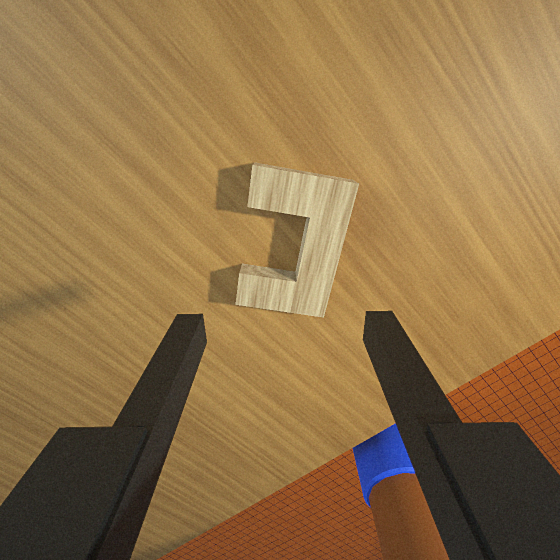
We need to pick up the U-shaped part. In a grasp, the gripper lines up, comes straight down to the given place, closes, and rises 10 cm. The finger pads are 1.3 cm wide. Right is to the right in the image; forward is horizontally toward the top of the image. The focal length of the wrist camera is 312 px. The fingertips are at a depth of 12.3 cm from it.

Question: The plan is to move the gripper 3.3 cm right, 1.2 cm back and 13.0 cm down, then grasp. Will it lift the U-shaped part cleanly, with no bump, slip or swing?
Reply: Yes

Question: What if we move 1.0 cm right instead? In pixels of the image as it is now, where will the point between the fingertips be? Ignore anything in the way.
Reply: [309, 325]

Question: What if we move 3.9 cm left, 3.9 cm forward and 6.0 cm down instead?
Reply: [207, 195]

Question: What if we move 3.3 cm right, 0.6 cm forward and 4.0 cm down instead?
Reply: [350, 270]

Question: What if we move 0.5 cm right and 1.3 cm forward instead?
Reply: [298, 295]
